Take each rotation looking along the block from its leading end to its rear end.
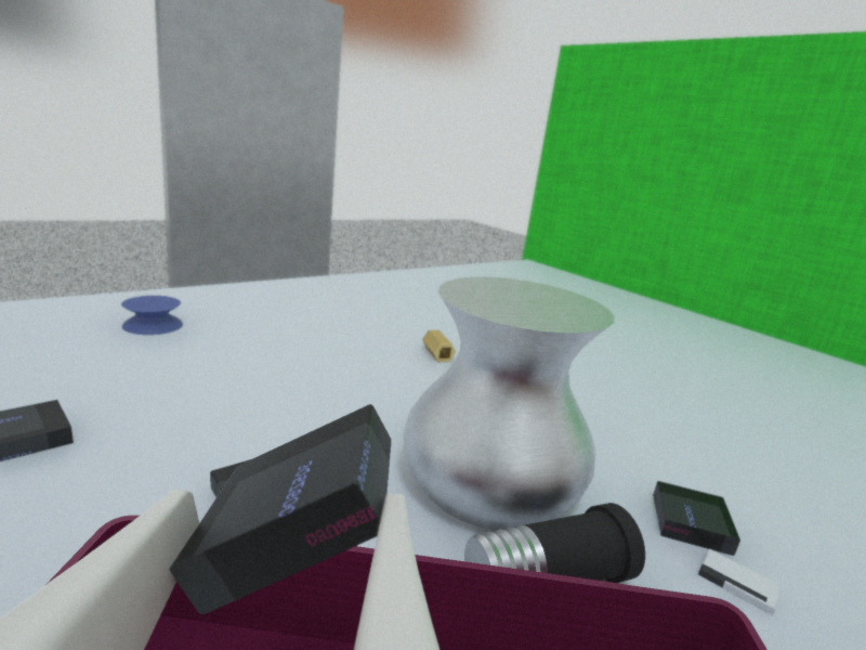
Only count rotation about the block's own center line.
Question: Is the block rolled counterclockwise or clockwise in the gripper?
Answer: Clockwise
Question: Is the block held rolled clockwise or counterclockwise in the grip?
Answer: Clockwise
